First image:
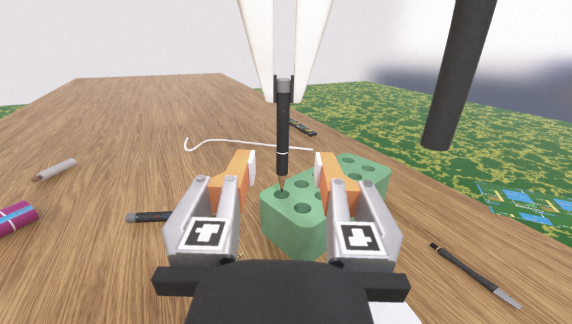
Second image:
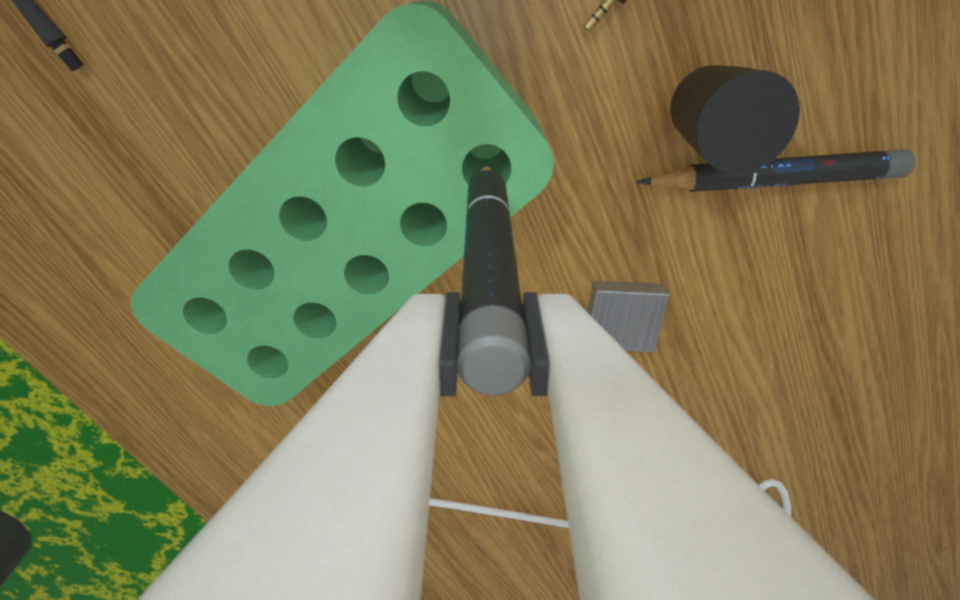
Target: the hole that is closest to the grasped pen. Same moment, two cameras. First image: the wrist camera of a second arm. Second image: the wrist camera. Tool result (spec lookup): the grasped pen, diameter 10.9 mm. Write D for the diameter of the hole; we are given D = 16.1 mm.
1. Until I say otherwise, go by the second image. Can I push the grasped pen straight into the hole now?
Yes. It's lined up and straight, so guide it straight in.

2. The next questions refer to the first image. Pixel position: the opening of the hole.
(281, 194)

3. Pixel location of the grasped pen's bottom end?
(281, 192)

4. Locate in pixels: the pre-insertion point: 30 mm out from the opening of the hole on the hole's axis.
(281, 167)

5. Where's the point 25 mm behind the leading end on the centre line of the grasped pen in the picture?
(282, 170)

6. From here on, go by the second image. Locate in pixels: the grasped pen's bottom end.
(486, 167)

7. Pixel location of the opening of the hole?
(486, 169)

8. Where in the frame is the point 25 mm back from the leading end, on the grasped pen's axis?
(487, 192)

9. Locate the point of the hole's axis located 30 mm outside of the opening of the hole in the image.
(488, 200)

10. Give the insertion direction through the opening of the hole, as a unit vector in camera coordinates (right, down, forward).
[0.00, -0.50, 0.87]

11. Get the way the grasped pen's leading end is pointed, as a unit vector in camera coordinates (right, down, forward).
[0.00, -0.49, 0.87]

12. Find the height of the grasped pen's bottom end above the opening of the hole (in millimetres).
3.5 mm

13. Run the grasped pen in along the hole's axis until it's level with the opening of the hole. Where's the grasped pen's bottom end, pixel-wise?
(486, 164)

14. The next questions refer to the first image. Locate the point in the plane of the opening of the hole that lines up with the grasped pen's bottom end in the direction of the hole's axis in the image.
(281, 195)
